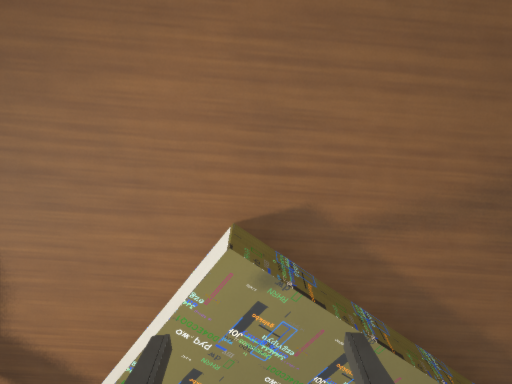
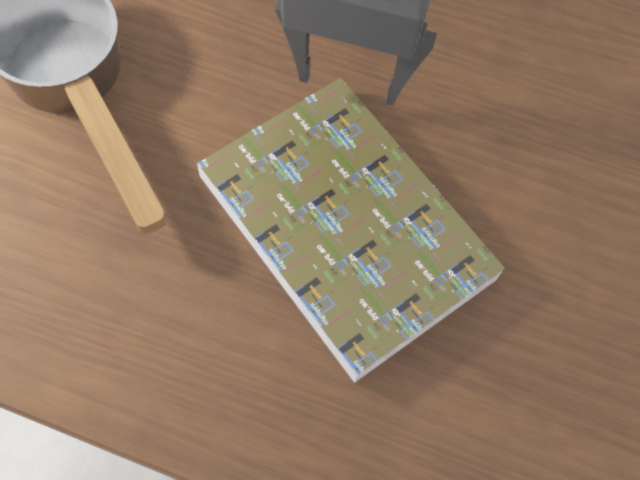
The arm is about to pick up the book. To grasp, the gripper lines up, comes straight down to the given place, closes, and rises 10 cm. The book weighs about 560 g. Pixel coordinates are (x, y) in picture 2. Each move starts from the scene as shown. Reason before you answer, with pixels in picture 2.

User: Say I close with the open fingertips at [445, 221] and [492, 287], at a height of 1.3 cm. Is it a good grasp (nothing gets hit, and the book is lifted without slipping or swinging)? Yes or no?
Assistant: Way in: a finger hits the book at [442, 216].
Answer: No

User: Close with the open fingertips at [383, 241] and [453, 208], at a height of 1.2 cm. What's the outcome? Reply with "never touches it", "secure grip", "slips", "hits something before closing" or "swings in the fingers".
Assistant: Way in: a finger hits the book at [386, 240].
Answer: hits something before closing
